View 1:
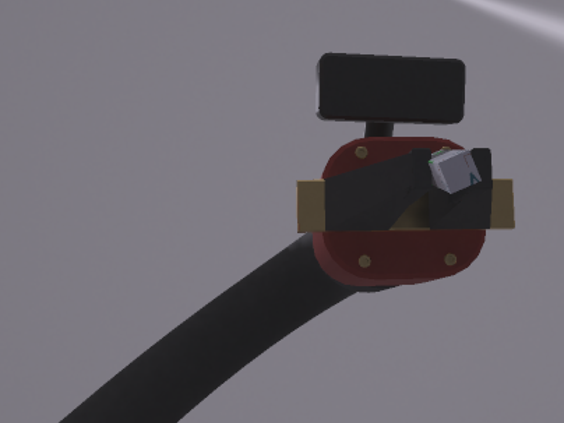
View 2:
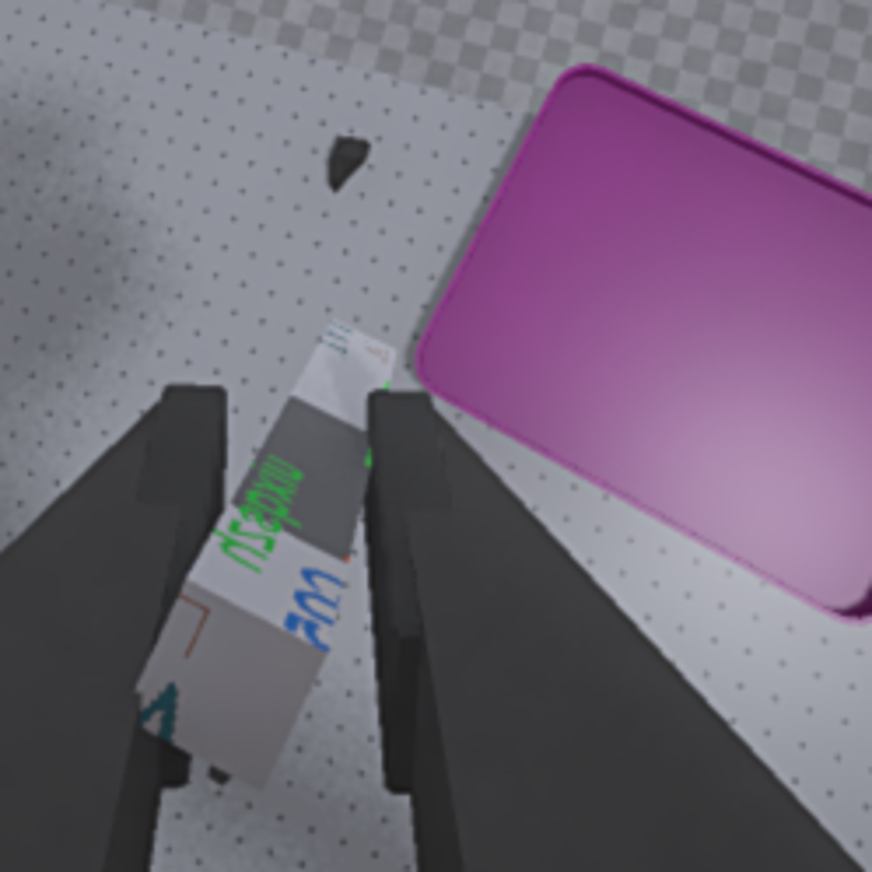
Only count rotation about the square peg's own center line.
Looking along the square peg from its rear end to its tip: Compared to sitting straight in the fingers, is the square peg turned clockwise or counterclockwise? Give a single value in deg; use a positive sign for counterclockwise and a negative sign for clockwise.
-23.2
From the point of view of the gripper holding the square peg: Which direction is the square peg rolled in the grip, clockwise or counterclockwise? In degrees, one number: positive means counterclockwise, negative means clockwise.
-23.2
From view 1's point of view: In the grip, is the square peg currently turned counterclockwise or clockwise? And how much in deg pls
23.2° counterclockwise
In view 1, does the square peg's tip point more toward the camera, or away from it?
Toward
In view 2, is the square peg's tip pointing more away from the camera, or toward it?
Away
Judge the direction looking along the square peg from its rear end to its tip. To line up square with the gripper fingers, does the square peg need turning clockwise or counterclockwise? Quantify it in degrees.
23.2° counterclockwise
